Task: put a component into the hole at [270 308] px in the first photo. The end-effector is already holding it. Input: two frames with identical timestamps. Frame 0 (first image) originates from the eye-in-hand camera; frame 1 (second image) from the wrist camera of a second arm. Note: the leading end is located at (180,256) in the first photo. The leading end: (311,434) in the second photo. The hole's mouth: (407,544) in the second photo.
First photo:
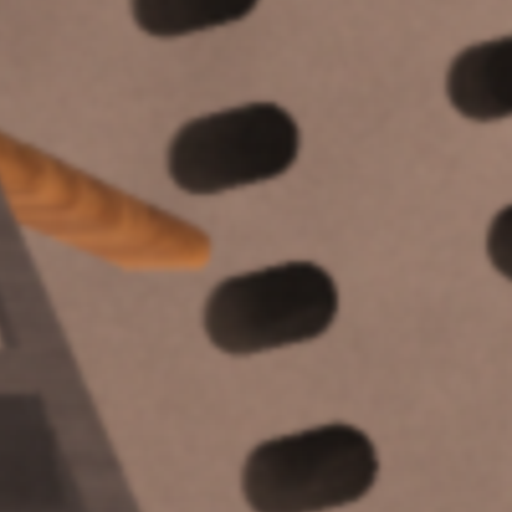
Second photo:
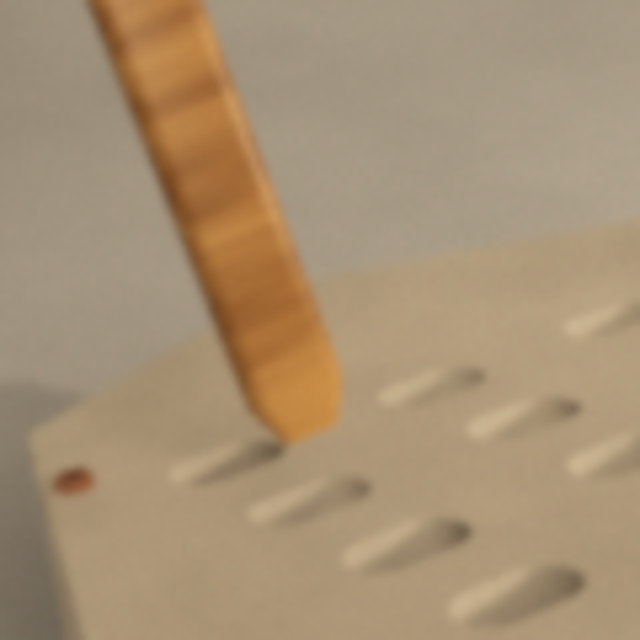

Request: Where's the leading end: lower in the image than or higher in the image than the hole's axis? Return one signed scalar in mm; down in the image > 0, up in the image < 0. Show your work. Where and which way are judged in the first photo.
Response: Leading end at (180,256), hole at (270,308)
Gap along the axis ≈ 9.9 mm
Pushed straight in, it lands at (205,245)
Its miss has a component of 61.9 px up in the image
Scale that way ≈ 11.69 px/mm
Offset = 61.9 / 11.69 = 5.3 mm
Answer: -5.3

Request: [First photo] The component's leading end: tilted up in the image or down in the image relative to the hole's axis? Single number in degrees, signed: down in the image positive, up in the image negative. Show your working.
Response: Leading end at (180,256)
30 mm back along its center line: (20,184)
If it were straight, that would be at (86,297)
The difference has a component of 110.8 px up in the image
At about 14.23 px/mm, that's 110.8 / 14.23 = 7.8 mm
Its back end leans asin(7.8 / 30) = 15° that way, so its leading end points down in the image
Answer: 15

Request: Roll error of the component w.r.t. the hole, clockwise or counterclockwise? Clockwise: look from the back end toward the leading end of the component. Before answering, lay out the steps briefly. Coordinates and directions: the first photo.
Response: Across its leading end, its midline runs from (179,268) to (181,244)
Matched to the hole, that would run from (182,268) to (179,244)
So it's rolled about 14° clockwise
Answer: clockwise

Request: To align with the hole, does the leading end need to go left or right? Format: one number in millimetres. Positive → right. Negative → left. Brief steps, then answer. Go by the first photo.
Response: Leading end at (180,256), hole at (270,308)
Gap along the axis ≈ 9.9 mm
Pushed straight in, it lands at (205,245)
Its miss has a component of 65.0 px left
Scale that way ≈ 11.22 px/mm
Offset = 65.0 / 11.22 = 5.8 mm
Answer: 5.8

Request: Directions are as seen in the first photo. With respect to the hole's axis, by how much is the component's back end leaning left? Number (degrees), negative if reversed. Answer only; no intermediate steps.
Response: 11
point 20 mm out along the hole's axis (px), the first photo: (222,338)
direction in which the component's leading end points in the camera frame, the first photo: [0.28, 0.39, 0.88]
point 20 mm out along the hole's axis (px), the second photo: (389,319)
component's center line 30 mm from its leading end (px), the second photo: (178,88)
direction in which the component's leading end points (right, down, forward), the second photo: [0.38, 0.88, 0.29]
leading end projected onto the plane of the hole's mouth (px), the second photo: (322,539)
